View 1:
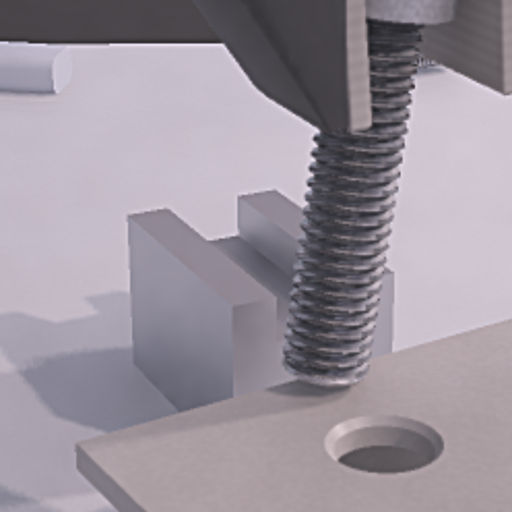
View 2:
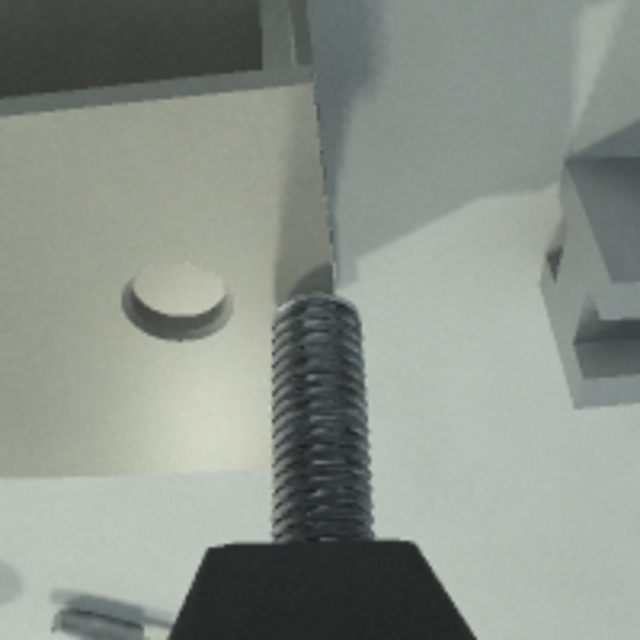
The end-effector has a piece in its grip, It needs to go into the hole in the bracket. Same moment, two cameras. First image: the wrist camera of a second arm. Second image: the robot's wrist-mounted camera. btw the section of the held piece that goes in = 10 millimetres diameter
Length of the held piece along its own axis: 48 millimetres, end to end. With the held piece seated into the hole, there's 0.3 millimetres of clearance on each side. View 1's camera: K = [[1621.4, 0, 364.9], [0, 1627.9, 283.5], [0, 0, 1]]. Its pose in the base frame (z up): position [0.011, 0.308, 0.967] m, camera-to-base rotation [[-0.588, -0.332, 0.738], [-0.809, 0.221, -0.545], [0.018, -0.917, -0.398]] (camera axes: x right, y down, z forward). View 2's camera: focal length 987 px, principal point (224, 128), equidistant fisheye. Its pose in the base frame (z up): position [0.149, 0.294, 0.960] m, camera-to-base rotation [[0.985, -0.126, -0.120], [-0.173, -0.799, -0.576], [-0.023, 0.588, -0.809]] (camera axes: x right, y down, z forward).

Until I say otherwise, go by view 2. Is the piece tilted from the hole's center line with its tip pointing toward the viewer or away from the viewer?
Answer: Toward
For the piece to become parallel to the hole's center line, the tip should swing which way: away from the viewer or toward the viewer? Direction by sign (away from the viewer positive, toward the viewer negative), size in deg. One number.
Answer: +8
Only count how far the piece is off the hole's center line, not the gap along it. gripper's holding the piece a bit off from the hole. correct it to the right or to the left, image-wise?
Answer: to the left
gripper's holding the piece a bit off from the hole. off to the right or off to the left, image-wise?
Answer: to the right
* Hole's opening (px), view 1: (384, 443)
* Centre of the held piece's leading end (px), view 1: (324, 369)
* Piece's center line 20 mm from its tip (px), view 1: (350, 197)
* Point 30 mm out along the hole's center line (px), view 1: (391, 167)
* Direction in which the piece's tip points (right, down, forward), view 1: [-0.15, 0.93, 0.34]
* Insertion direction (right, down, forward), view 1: [-0.02, 0.92, 0.40]
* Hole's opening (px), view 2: (177, 304)
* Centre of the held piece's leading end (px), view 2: (315, 317)
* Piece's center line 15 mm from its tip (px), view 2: (320, 440)
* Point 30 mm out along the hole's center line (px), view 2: (158, 543)
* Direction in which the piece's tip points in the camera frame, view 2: [0.03, -0.70, 0.72]
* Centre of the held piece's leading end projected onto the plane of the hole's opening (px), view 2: (315, 306)
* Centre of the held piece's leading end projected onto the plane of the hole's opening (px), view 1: (324, 382)
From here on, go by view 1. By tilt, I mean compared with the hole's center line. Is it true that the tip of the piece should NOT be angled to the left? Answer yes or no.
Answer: yes
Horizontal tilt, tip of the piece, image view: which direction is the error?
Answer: Left
